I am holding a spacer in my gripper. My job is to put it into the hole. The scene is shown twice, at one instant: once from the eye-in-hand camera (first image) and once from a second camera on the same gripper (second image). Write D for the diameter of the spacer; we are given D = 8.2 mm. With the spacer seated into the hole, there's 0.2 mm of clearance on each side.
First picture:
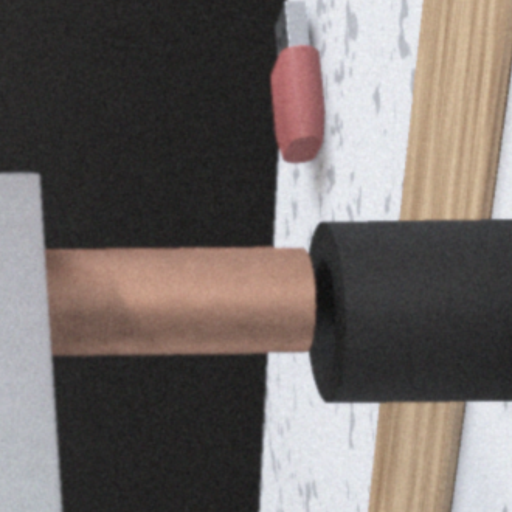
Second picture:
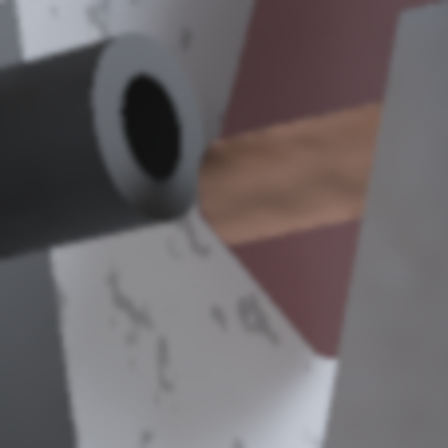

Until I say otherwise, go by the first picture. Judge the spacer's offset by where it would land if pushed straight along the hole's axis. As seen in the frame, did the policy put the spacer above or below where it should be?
Above
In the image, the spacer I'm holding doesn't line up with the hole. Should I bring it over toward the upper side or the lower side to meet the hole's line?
lower
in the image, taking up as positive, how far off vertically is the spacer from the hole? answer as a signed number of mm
+1 mm
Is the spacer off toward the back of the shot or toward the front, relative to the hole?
Toward the front
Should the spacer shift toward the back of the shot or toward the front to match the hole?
Toward the back
